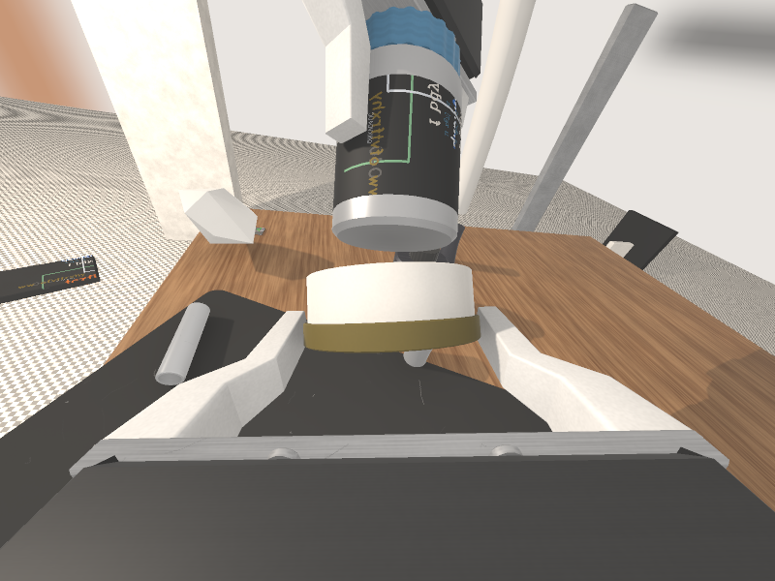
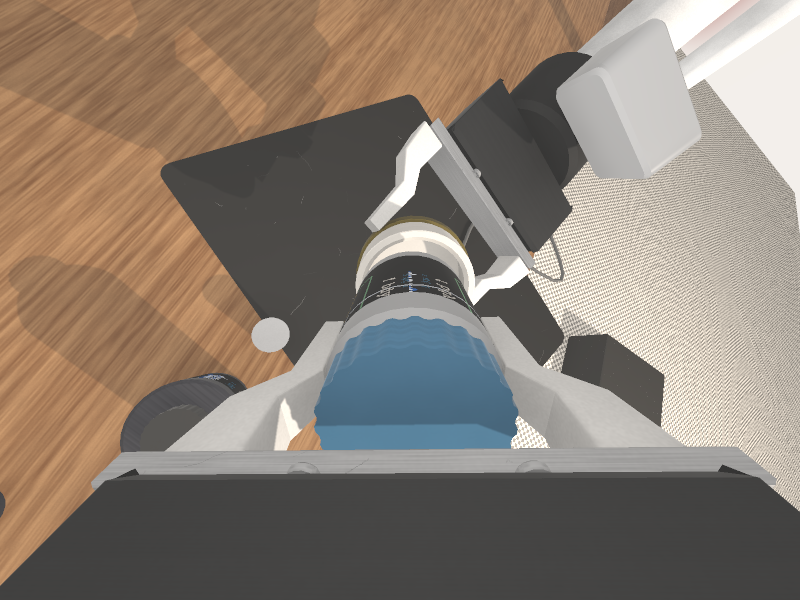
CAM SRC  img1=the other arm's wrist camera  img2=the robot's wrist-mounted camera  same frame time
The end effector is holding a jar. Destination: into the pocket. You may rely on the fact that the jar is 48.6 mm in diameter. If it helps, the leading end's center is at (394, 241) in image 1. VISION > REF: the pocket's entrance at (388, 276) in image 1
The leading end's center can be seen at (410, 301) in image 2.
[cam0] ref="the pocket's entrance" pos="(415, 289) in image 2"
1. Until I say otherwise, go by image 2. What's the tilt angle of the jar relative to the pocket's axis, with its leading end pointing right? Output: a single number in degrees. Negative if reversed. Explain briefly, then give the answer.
Leading end at (410, 301)
50 mm back along its center line: (413, 371)
If it were straight, that would be at (419, 382)
The difference has a component of 4.5 px left
At about 3.31 px/mm, that's 4.5 / 3.31 = 1.4 mm
Its tail end leans asin(1.4 / 50) = 2° that way, so its leading end points right
=> 2
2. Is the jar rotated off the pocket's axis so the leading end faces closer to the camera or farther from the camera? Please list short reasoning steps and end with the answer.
If it were straight, the jar would be seen about 30° from end-on
It's seen about 24° from end-on
Its tail end leans 30 - 24 = 6° closer to the camera, so its leading end points farther from the camera
=> Farther
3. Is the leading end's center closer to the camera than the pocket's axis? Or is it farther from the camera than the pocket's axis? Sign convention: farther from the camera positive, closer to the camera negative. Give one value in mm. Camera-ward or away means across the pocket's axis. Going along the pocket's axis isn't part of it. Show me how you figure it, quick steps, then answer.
Image 2: leading end at (410, 301), pocket at (415, 289)
Image 1: leading end at (394, 241), pocket at (388, 276)
Let g be the gap along the axis, d the offset away from image 2's camera, and s the offset to the right in image 2
s ≈ -2.8 mm
In image 2 it looks 5.2 mm out along the axis: 0.46 g + 0.89 d + 0.02 s = 5.2
In image 1 it looks 13.8 mm out along the axis: 0.99 g - 0.07 d + 0.1 s = 13.8
Solving: g = 14.1 mm, d = -1.4 mm
=> -1.4
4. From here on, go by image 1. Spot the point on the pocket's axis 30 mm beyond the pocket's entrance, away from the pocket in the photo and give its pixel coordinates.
(385, 201)
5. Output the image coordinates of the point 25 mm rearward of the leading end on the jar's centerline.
(396, 179)
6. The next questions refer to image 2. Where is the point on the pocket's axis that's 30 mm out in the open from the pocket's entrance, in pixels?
(419, 322)
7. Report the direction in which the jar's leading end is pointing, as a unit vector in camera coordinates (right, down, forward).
[0.02, -0.41, 0.91]
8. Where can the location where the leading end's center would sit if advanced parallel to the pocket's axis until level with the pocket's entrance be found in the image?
(409, 287)
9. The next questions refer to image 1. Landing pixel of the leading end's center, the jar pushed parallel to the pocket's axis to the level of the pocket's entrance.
(395, 276)
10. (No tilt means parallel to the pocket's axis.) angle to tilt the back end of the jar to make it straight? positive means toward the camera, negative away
-2°
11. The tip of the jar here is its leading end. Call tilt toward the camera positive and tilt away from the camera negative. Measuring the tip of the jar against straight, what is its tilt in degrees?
-2°
